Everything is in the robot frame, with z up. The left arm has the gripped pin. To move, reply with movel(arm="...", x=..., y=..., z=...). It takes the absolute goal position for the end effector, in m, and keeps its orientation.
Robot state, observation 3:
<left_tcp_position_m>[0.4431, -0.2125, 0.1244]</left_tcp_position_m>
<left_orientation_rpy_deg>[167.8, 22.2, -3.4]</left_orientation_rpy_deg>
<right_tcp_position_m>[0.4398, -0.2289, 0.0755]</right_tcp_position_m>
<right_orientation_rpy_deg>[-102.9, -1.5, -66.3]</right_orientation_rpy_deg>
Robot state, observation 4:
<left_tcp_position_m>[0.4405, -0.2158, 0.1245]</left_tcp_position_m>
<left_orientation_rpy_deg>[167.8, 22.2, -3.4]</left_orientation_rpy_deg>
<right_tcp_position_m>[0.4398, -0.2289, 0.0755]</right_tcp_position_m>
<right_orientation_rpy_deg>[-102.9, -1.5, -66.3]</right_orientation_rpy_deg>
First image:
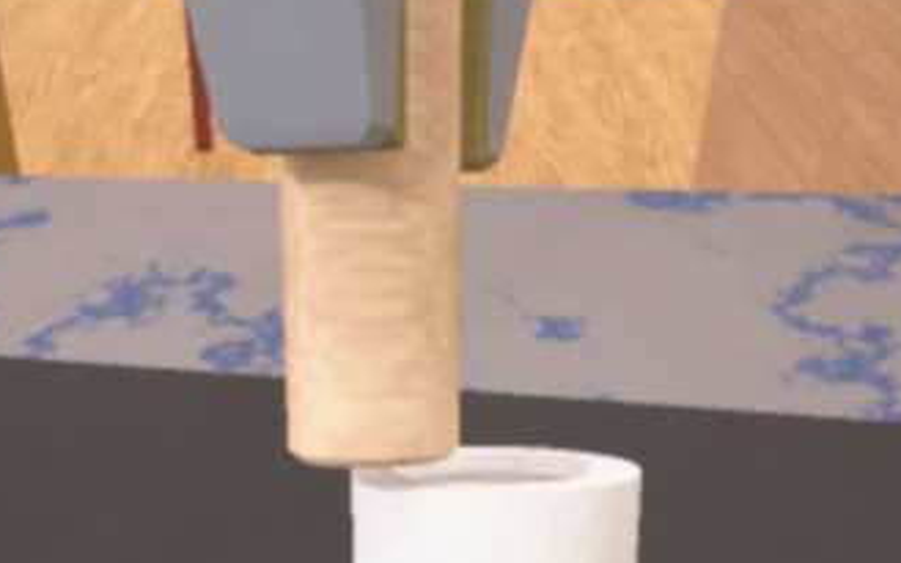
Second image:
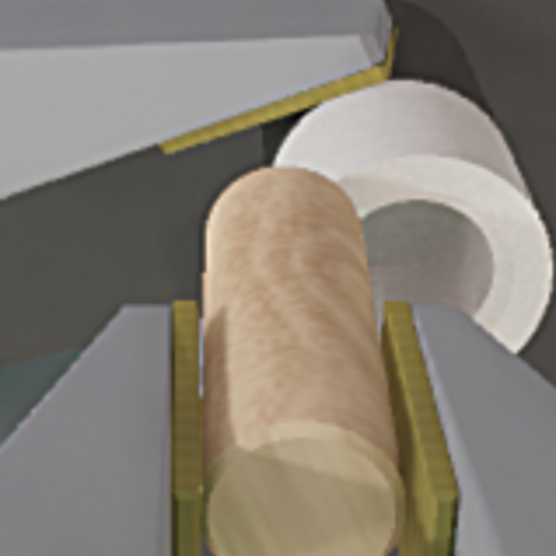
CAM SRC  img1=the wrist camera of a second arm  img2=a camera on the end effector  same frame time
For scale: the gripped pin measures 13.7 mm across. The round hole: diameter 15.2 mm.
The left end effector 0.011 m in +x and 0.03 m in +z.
movel(arm="left", x=0.4515, y=-0.2158, z=0.1545)
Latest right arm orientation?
[-102.9, -1.5, -66.3]
